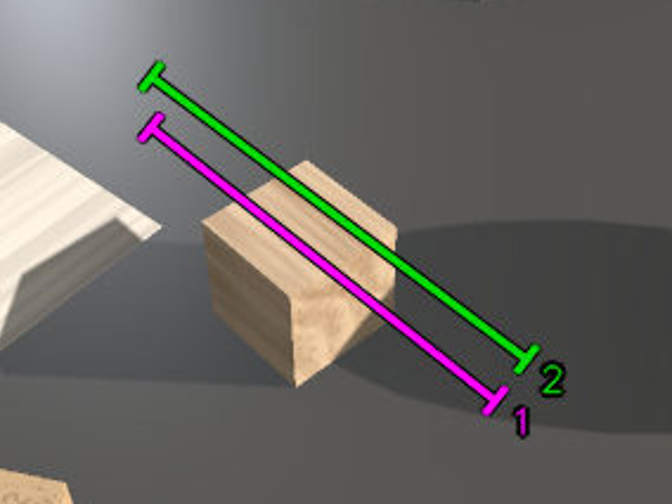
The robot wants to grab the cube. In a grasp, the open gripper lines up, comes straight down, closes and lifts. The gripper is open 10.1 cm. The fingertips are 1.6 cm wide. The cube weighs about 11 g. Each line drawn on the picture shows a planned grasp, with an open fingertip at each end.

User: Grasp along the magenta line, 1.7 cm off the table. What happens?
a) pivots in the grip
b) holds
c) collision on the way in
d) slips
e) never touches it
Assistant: b
